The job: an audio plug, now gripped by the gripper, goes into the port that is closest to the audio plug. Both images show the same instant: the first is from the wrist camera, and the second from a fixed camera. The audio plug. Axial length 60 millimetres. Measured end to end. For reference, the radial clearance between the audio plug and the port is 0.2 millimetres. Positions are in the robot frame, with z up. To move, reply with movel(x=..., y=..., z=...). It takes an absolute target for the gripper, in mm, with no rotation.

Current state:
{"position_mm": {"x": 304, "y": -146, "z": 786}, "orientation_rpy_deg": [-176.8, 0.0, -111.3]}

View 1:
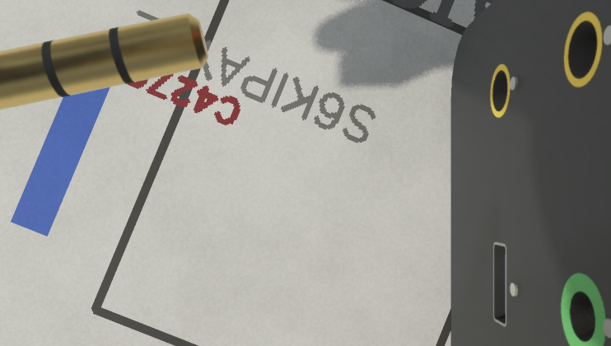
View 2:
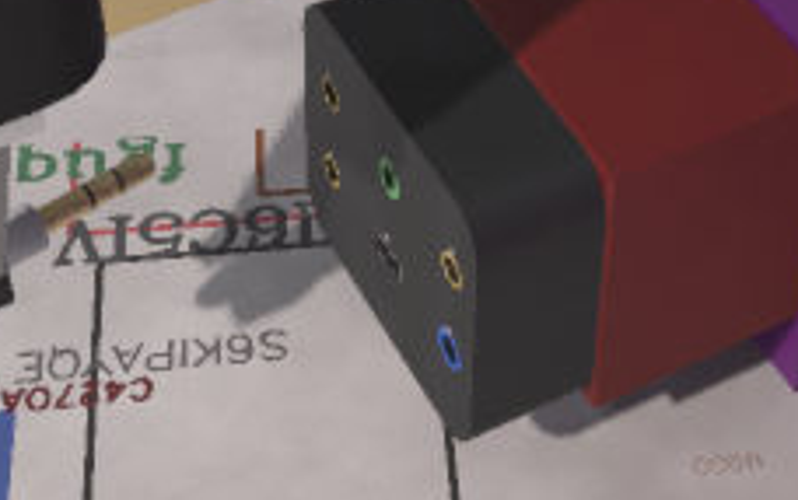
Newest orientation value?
[-176.8, 0.0, -111.3]
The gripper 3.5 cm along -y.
movel(x=304, y=-181, z=786)
